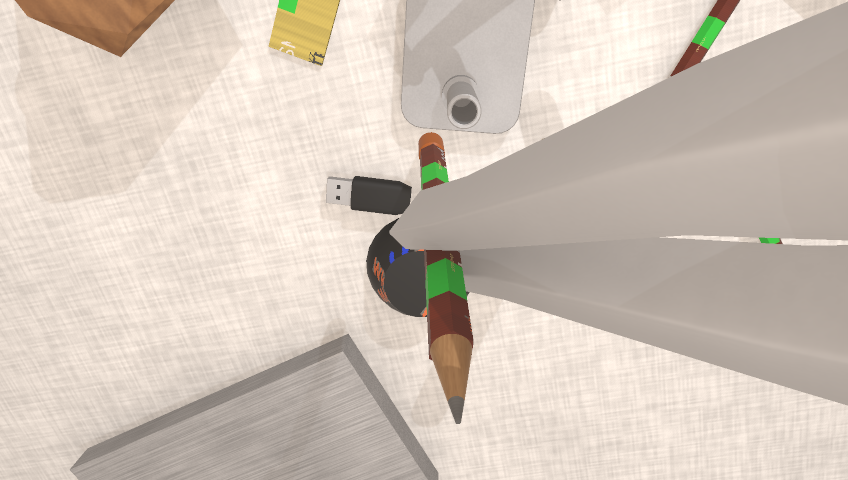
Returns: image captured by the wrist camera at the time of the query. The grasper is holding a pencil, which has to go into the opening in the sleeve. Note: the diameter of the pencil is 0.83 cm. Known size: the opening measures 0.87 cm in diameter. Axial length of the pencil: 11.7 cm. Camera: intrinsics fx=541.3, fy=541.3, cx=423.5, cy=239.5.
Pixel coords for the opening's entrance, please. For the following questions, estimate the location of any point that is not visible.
[464, 111]
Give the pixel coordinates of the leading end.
[430, 143]
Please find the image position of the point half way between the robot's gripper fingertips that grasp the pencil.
[433, 239]
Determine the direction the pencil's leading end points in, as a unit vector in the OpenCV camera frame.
[-0.02, -0.50, 0.87]
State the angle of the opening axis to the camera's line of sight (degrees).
9 deg
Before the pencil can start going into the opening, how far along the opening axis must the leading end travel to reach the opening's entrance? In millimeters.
Unclear from nearly end-on: probably 5 to 25 mm. A look from the side would settle it.
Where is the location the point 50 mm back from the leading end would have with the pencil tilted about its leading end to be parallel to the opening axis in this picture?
[425, 185]
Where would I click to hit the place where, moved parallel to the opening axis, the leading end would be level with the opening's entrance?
[431, 136]
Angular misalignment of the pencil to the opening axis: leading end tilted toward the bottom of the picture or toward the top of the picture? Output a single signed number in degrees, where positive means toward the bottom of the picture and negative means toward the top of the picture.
-8
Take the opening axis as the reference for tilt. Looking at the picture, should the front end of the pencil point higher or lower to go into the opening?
lower
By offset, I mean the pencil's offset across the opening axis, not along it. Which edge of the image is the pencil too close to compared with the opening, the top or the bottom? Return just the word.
bottom
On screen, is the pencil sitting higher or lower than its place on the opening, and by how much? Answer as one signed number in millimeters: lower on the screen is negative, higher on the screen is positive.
-8.5 mm
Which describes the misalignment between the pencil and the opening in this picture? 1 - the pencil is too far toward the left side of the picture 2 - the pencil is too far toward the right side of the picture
1
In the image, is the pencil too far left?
Yes
